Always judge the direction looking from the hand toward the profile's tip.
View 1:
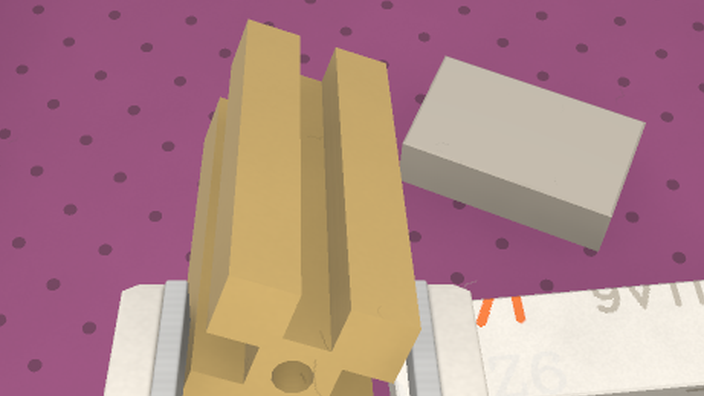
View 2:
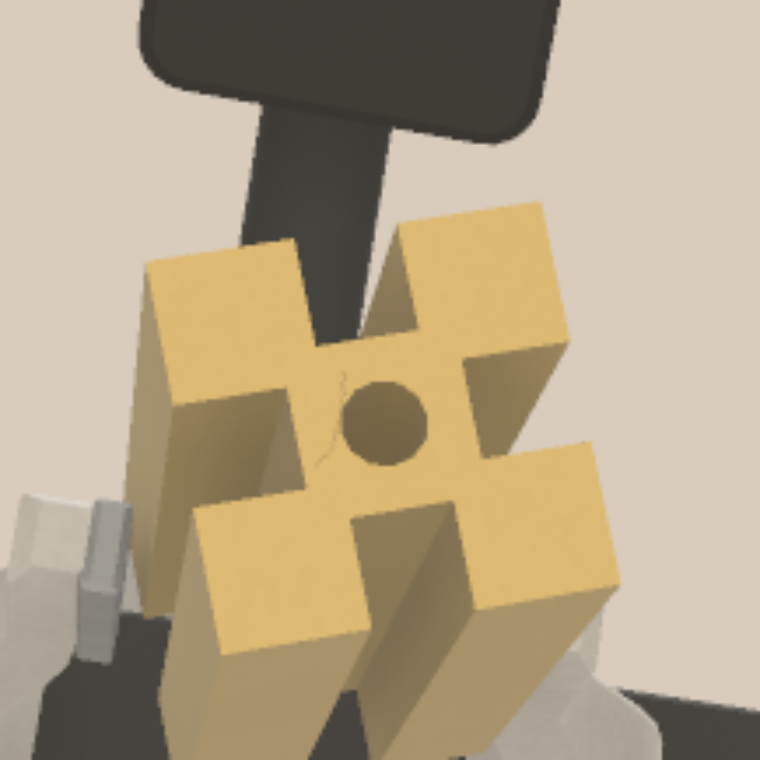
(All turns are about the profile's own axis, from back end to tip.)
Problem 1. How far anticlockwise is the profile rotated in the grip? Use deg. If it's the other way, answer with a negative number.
-19
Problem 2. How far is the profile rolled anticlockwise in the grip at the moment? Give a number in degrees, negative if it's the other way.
-19
